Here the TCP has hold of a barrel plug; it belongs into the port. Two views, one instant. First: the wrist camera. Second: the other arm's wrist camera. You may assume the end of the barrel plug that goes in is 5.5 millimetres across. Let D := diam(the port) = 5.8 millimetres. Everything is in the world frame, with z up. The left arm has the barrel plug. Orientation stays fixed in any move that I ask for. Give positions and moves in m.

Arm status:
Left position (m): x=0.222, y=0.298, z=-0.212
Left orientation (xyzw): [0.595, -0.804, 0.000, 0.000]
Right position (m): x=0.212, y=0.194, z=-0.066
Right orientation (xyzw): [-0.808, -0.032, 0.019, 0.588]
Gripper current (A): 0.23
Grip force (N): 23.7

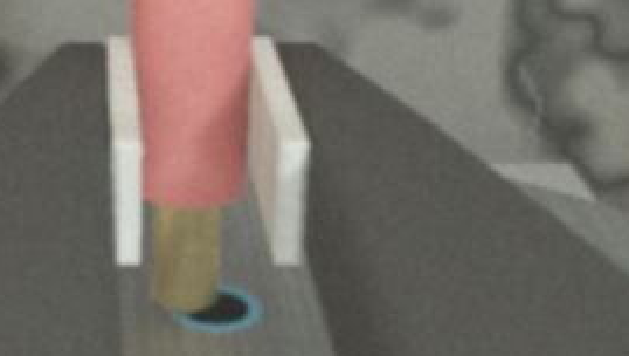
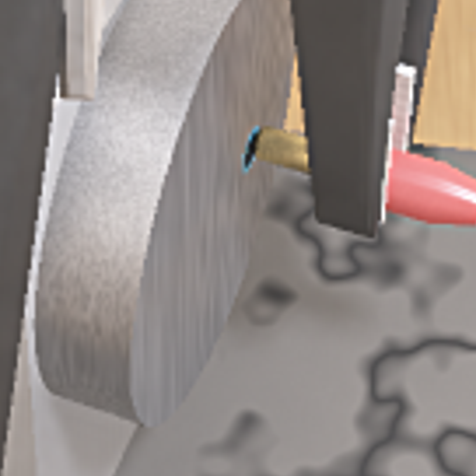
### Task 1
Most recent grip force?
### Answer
23.7 N
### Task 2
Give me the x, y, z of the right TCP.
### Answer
x=0.212, y=0.194, z=-0.066
